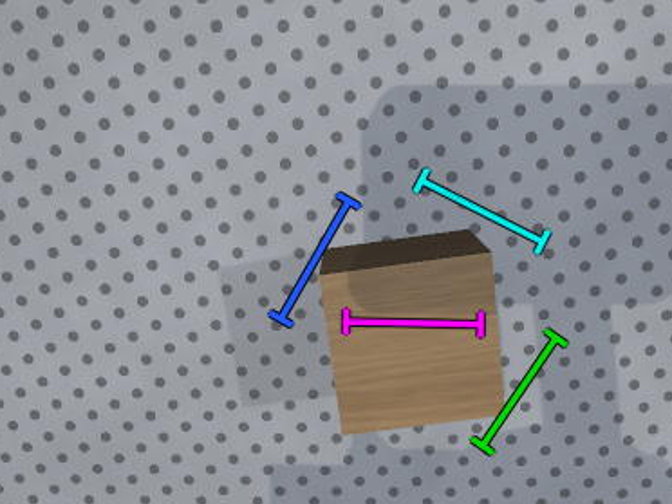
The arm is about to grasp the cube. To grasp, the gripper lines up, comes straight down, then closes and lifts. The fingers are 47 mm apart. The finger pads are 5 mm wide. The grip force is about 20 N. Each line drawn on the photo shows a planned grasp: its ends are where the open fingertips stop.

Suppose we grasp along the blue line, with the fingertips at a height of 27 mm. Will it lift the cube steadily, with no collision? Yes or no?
No
